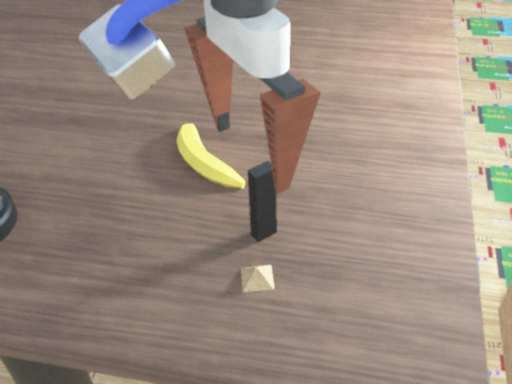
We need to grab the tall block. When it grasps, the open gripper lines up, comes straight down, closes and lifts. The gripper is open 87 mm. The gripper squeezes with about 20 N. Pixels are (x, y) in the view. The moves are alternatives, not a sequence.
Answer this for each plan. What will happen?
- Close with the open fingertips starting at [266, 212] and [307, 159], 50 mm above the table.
A finger catches its edge, and pushes it aside.
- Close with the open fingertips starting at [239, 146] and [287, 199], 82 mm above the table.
It's held firmly, and lifts cleanly.
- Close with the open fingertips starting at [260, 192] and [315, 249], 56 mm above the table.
A finger hits the tall block on the way in.
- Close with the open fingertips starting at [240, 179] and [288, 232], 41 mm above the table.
It's held firmly, and lifts cleanly.
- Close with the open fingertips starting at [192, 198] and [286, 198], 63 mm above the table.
A finger catches its edge, and pushes it aside.
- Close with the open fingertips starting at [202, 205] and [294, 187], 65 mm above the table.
A finger catches its edge, and pushes it aside.
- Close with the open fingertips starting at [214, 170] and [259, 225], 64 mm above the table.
The fingers miss it, and close on air.
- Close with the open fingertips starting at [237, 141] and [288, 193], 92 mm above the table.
The fingers miss it, and close on air.
